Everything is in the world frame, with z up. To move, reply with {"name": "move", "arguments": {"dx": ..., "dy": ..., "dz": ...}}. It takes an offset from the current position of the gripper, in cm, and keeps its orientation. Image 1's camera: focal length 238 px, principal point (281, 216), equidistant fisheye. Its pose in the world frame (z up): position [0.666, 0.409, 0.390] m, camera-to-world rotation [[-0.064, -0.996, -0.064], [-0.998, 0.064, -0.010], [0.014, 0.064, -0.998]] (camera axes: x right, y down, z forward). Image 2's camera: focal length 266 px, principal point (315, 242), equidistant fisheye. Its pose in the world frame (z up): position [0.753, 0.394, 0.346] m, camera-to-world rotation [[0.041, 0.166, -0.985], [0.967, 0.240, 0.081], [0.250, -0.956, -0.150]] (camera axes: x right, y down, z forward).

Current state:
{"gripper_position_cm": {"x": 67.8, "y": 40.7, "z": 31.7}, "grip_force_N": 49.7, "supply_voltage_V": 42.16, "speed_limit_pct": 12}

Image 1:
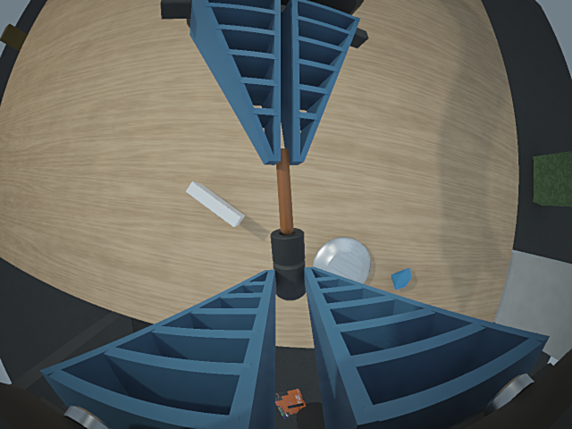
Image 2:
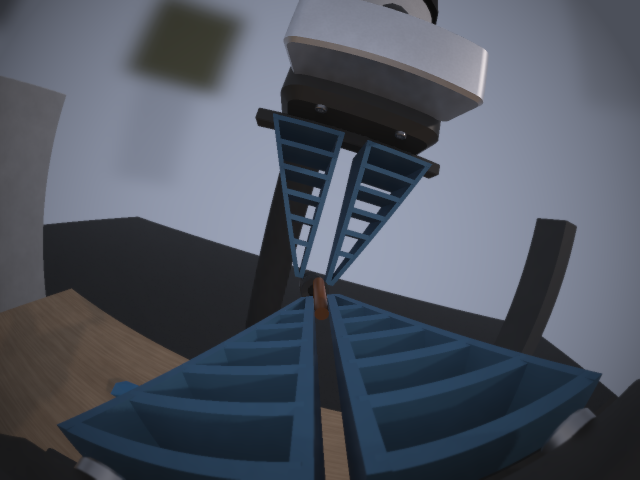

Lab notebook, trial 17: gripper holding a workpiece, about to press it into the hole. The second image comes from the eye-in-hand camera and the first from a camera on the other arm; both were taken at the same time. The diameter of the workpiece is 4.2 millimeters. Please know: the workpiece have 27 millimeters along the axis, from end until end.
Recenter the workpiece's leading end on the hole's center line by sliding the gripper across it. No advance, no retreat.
{"name": "move", "arguments": {"dx": 0.1, "dy": 0.0, "dz": -0.4}}
